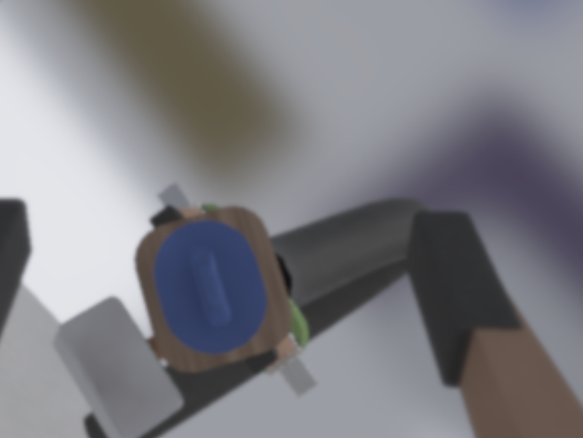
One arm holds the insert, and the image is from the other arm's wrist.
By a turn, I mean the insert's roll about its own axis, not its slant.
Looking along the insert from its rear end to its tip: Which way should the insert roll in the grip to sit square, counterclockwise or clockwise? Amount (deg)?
Clockwise, 18°
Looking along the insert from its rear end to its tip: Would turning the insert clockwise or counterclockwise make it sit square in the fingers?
Clockwise
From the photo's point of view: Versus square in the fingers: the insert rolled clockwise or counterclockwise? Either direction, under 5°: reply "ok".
Clockwise
